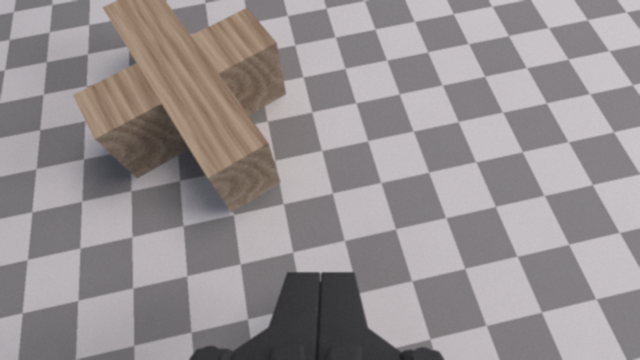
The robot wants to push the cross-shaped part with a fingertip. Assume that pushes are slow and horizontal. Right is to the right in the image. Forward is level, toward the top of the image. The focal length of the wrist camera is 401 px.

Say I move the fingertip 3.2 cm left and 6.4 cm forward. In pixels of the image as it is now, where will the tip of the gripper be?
(224, 93)

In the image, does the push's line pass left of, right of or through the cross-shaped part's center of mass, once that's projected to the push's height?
Right of it

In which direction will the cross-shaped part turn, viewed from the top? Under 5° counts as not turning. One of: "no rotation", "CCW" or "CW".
CCW

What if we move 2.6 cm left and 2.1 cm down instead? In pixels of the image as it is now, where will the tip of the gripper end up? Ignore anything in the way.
(239, 301)

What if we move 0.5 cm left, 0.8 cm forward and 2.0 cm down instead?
(309, 275)

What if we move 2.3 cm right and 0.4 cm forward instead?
(406, 271)

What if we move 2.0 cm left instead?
(244, 289)

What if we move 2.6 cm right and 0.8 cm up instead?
(425, 282)
